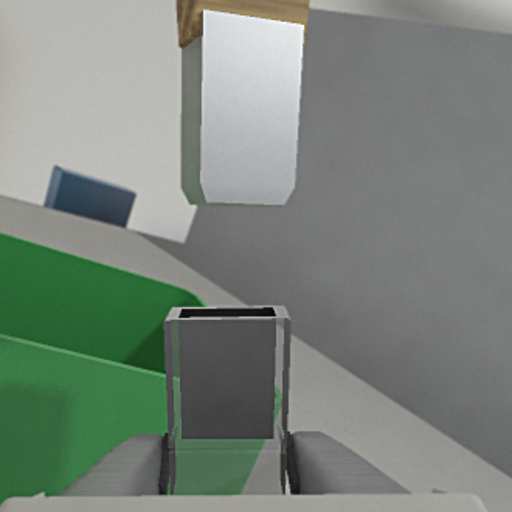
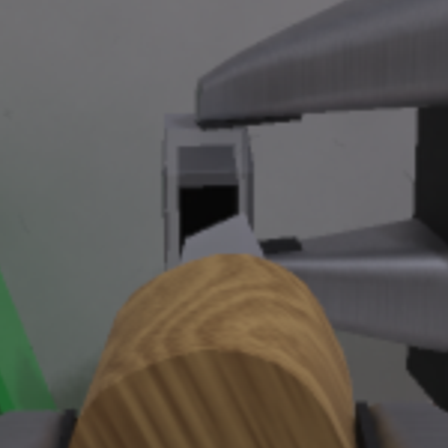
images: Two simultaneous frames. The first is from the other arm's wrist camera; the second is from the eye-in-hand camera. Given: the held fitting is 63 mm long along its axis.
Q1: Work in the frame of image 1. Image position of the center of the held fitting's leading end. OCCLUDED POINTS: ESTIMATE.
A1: [236, 205]

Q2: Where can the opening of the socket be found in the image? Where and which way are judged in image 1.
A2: [227, 312]

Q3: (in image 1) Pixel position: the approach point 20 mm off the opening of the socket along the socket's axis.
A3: [226, 194]

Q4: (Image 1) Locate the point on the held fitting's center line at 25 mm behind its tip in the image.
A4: [242, 33]

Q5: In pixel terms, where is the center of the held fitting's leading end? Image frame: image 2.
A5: [240, 271]

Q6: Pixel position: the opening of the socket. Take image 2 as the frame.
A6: [209, 239]

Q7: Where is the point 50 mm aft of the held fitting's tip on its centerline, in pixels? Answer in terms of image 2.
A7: [221, 428]

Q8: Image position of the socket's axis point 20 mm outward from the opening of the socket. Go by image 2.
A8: [212, 287]

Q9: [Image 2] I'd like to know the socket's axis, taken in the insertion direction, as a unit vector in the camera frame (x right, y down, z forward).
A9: [0.03, -0.47, 0.88]

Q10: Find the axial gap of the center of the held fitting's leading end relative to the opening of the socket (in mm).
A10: 18.4 mm

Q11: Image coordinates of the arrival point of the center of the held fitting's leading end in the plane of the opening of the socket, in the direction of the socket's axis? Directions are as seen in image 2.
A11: [235, 228]

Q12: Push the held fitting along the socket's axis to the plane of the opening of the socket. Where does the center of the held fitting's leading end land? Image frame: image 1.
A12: [236, 316]

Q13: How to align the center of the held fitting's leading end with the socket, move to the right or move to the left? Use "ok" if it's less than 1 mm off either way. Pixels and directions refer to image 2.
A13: Left

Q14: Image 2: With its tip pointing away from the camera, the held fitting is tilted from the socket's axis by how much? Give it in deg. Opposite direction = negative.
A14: +2

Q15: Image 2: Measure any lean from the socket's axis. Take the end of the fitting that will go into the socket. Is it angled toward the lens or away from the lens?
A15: Away from the lens

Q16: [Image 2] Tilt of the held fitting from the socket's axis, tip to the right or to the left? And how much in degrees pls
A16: Right, 5°

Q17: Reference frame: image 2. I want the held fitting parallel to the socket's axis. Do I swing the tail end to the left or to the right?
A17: Right

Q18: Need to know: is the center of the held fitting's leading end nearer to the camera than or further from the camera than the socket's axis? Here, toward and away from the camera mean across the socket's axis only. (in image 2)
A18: Nearer

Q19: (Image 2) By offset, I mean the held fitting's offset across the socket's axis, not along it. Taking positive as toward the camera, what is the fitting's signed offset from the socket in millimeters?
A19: +1.3 mm

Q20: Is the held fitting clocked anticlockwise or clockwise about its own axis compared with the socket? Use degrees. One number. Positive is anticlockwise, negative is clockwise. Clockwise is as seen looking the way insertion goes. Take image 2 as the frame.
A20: +25

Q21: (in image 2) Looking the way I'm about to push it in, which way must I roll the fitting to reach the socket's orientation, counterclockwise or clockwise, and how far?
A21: Clockwise, 25°.

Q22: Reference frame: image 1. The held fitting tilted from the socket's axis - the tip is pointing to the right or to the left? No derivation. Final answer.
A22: Left

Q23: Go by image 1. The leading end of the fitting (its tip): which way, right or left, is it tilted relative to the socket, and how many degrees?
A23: Left, 2°
